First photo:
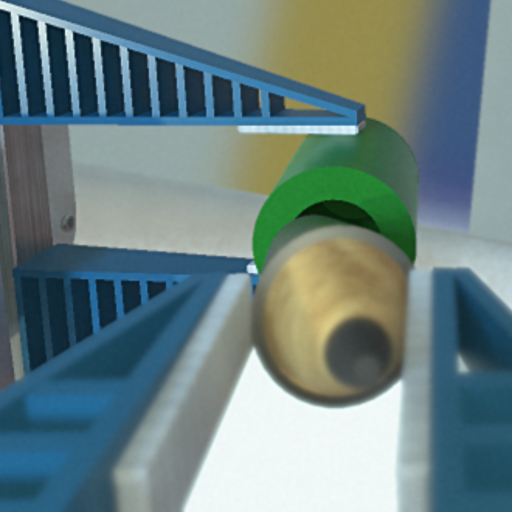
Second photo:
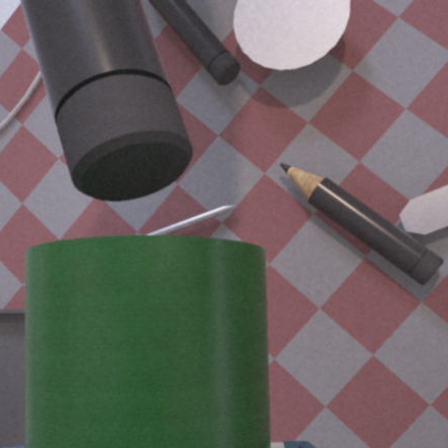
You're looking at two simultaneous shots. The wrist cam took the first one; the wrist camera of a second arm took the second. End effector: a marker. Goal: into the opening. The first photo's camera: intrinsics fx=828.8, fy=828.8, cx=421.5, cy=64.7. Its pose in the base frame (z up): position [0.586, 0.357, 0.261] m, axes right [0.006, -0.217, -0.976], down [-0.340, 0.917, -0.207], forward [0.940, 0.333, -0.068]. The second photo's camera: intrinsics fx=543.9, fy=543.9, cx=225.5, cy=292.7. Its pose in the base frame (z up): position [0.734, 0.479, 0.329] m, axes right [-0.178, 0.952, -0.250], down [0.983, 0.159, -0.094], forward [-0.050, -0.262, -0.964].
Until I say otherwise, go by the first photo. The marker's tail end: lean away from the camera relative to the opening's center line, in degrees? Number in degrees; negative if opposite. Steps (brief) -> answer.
Leading end at (313, 261)
50 mm back along its center line: (326, 289)
If it were straight, that would be at (259, 414)
The difference has a component of 127.4 px closer to the camera
At about 7.53 px/mm, that's 127.4 / 7.53 = 16.9 mm
Its tail end leans asin(16.9 / 50) = 20° that way, so its leading end points farther from the camera
Answer: -20
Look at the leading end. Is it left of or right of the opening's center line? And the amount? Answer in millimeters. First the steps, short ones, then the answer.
Leading end at (313, 261), opening at (334, 246)
Gap along the axis ≈ 10.7 mm
Pushed straight in, it lands at (320, 240)
Its miss has a component of 15.2 px left
Scale that way ≈ 5.09 px/mm
Offset = 15.2 / 5.09 = 3.0 mm
Answer: 3.0 mm left
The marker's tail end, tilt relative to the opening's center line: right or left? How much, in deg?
4° right
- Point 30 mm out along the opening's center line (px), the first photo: (314, 314)
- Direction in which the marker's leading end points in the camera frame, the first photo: [-0.16, 0.16, 0.97]
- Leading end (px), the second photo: (136, 174)
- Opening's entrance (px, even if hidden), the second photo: (149, 254)
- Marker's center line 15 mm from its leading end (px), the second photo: (106, 82)
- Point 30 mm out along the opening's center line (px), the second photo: (146, 45)
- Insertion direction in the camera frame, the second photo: [0.02, 1.00, -0.06]
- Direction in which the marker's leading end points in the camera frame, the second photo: [0.32, 0.92, -0.23]
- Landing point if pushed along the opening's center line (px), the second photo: (136, 252)
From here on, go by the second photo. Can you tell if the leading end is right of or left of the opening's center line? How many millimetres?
1.6 mm left
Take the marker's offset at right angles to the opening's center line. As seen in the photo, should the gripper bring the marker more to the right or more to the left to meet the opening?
It should bring it more to the right.
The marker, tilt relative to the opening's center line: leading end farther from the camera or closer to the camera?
Closer
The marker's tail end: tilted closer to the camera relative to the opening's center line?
No
